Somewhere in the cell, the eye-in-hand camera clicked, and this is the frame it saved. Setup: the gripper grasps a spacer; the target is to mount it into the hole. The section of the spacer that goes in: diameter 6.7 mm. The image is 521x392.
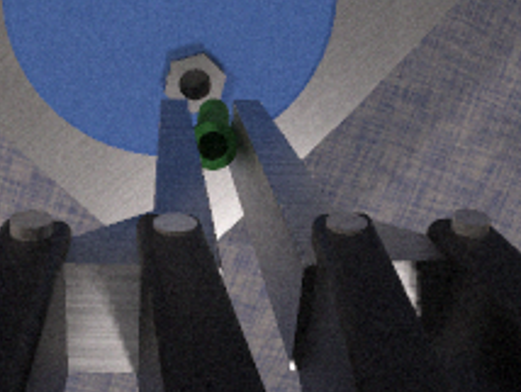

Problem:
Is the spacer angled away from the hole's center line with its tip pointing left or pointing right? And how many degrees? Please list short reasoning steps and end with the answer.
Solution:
Tip at (213, 113)
20 mm back along its center line: (213, 136)
If it were straight, that would be at (223, 142)
The difference has a component of 11.0 px left
At about 5.31 px/mm, that's 11.0 / 5.31 = 2.1 mm
Its tail end leans asin(2.1 / 20) = 6° that way, so its tip points right
Answer: 6° right

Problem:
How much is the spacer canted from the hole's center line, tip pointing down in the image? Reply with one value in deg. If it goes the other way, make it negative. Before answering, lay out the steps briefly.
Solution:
Tip at (213, 113)
20 mm back along its center line: (213, 136)
If it were straight, that would be at (223, 142)
The difference has a component of 5.5 px up in the image
At about 5.11 px/mm, that's 5.5 / 5.11 = 1.1 mm
Its tail end leans asin(1.1 / 20) = 3° that way, so its tip points down in the image
Answer: 3
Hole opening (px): (195, 84)
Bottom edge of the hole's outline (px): (194, 100)
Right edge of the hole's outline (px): (211, 84)
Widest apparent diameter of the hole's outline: 32 px
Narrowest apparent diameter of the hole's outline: 31 px
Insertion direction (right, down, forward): [0.02, -0.21, 0.98]
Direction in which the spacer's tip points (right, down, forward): [0.12, -0.16, 0.98]

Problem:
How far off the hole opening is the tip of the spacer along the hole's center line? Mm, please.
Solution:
Unclear when looking along the axis: roughly 16 to 35 mm. A look from the side would help.
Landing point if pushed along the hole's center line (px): (203, 85)
